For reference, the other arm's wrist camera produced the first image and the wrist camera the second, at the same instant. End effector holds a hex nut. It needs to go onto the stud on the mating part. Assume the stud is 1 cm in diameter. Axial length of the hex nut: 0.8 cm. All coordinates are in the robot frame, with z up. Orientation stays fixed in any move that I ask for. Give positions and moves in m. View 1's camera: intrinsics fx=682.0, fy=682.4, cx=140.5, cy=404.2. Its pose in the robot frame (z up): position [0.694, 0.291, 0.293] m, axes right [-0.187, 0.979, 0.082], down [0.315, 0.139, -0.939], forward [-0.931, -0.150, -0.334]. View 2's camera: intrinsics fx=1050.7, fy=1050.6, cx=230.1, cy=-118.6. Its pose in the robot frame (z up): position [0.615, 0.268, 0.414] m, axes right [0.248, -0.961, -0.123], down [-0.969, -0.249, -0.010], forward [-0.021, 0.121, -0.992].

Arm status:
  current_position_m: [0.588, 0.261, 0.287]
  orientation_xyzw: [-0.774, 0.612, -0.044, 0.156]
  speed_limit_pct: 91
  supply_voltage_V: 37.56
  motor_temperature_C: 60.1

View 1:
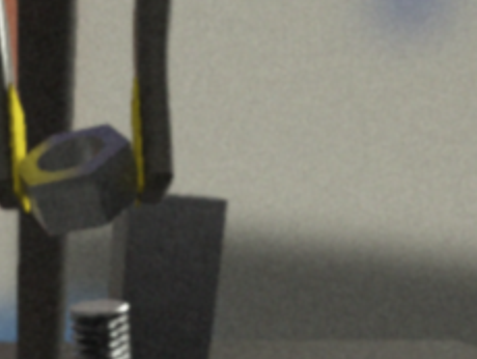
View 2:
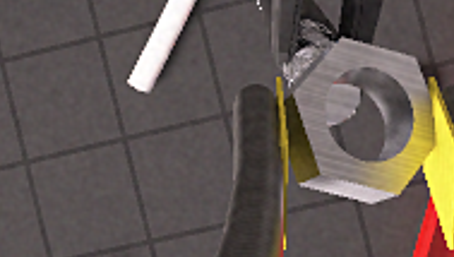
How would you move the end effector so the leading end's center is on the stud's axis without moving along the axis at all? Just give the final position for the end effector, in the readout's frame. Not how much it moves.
[0.589, 0.262, 0.287]
